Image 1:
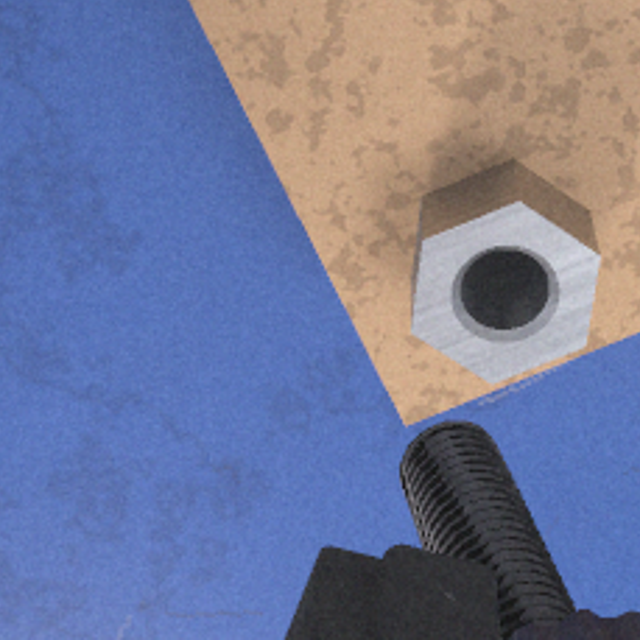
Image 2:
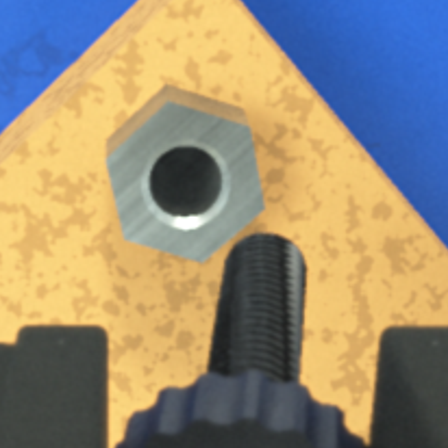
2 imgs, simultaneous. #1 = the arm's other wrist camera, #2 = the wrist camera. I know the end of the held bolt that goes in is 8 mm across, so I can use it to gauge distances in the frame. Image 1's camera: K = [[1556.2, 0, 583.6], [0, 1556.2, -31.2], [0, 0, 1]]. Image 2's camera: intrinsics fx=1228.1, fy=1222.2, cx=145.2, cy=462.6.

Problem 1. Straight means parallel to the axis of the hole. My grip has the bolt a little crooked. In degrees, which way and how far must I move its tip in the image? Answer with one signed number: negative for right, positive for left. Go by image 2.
10°

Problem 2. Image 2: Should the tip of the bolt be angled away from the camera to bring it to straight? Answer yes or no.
yes

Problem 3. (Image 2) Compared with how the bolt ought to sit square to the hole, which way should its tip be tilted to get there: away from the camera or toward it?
Away from the camera
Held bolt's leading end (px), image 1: (449,465)
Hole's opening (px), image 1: (505,294)
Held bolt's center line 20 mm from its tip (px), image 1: (512,619)
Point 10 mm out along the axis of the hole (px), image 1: (511,349)
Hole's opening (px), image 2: (185,184)
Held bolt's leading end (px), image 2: (265,268)
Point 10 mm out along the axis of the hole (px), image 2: (189,209)
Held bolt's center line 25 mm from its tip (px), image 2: (248,415)
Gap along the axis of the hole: 30 mm
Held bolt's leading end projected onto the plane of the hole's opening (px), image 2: (240,183)
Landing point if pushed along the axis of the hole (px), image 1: (442,277)
